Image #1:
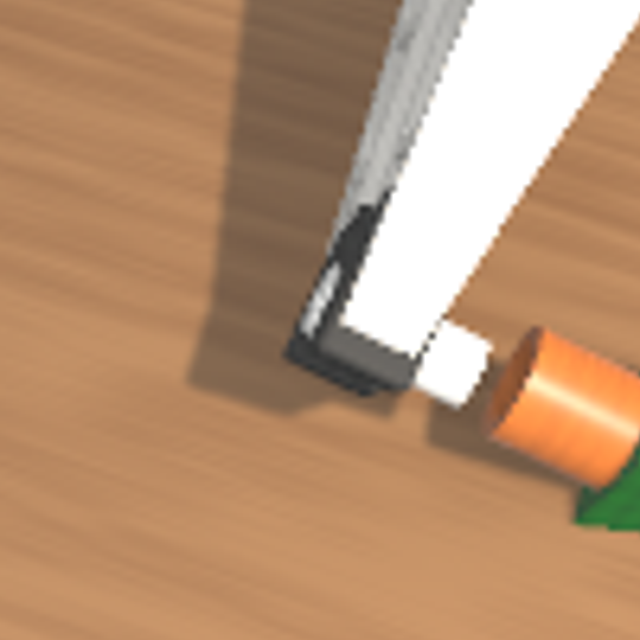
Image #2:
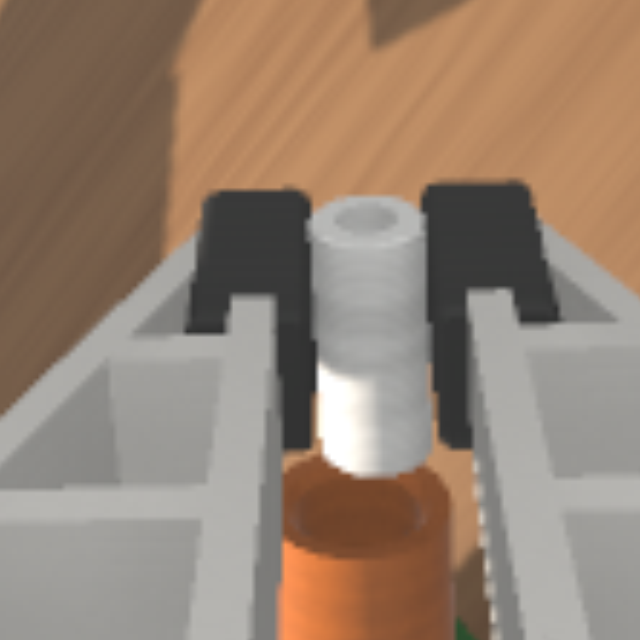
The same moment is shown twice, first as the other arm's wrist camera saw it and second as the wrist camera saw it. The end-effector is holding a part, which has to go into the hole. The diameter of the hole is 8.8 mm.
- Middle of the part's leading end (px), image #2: (376, 444)
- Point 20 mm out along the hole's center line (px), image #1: (339, 294)
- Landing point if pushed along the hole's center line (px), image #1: (504, 390)
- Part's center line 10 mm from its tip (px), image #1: (386, 331)

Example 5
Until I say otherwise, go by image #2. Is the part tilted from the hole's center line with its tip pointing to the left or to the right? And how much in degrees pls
0 deg
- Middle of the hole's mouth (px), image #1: (512, 380)
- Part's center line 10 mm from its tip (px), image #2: (371, 319)
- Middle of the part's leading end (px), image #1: (471, 374)
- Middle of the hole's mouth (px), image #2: (357, 502)
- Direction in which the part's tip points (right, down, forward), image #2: [0.08, 0.93, 0.35]

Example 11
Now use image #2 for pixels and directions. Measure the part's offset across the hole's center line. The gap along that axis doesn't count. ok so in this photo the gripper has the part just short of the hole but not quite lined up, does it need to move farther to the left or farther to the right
farther to the left

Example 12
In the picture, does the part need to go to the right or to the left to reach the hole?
It needs to go to the left.
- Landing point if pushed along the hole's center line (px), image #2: (378, 492)

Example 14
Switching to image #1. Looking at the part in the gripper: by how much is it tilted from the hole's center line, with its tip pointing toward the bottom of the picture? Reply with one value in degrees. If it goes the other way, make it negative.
0
